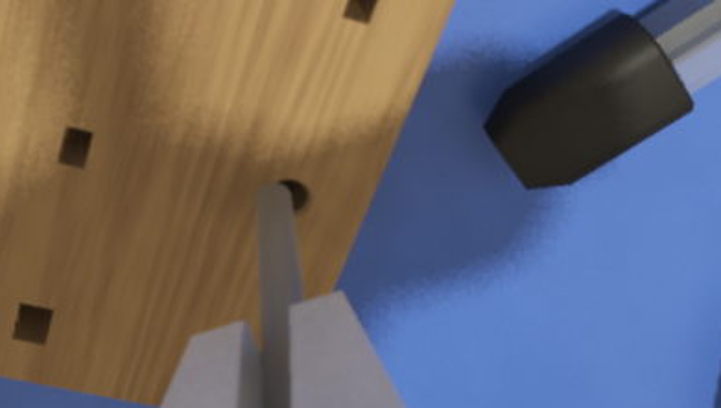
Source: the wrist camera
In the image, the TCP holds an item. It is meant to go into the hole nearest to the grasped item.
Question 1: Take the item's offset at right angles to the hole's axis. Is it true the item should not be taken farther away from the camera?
No
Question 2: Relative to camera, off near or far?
Near
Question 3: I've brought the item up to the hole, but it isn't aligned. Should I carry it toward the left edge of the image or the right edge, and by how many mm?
The right edge, 2.3 mm
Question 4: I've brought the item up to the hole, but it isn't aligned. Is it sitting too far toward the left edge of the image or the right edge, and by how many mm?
The left edge, 2.3 mm
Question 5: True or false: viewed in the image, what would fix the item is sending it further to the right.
True
